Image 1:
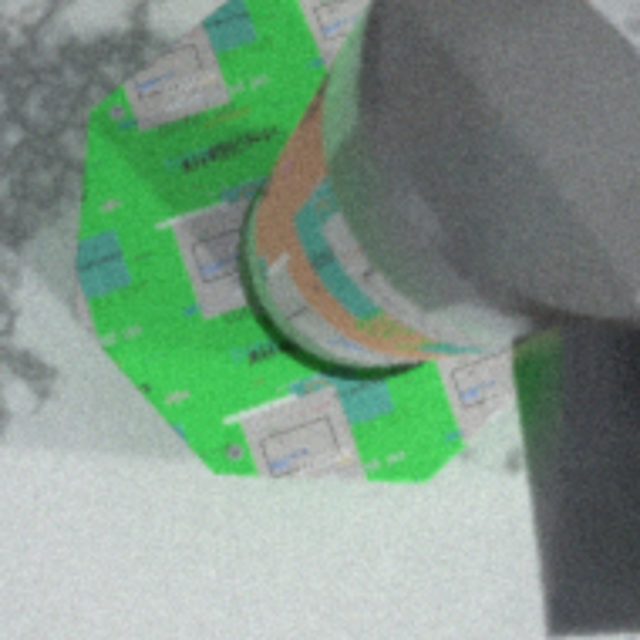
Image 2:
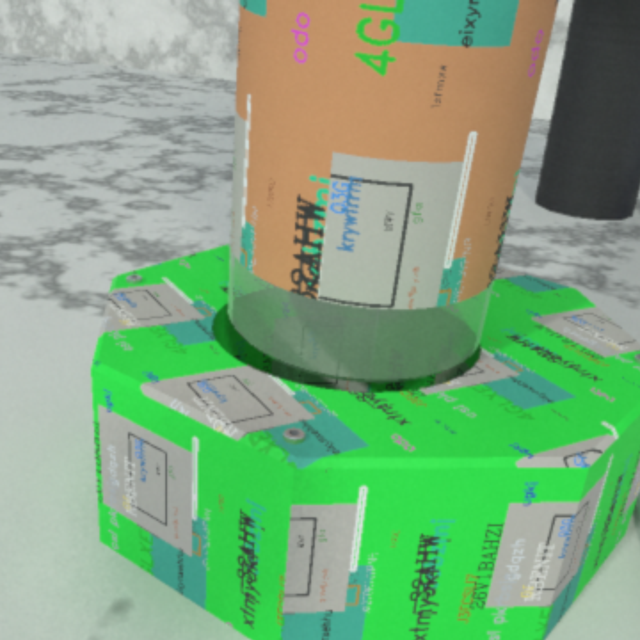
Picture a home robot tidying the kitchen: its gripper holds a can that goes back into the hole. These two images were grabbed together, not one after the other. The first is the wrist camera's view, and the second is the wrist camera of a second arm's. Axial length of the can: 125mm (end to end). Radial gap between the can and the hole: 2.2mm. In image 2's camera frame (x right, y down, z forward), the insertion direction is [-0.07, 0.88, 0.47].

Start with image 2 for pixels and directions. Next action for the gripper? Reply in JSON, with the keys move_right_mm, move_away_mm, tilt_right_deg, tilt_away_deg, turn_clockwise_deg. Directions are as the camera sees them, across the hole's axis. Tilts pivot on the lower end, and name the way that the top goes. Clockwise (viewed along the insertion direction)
{"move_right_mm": -1.5, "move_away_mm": -0.4, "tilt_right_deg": -1, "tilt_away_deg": 5, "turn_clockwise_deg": 0}
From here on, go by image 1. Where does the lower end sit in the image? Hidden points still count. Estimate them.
(363, 249)
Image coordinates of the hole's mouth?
(361, 256)
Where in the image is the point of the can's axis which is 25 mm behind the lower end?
(389, 232)
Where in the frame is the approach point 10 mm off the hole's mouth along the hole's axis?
(367, 250)
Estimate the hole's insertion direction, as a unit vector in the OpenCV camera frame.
[-0.05, 0.03, 1.00]
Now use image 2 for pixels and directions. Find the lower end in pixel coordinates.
(353, 320)
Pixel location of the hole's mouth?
(346, 330)
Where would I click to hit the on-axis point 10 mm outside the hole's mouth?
(350, 292)
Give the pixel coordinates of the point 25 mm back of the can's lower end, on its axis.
(366, 223)
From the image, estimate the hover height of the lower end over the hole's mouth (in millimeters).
2.8
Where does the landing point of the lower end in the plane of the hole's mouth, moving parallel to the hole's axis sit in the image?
(352, 330)
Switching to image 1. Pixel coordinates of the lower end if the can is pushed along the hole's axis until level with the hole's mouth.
(361, 251)
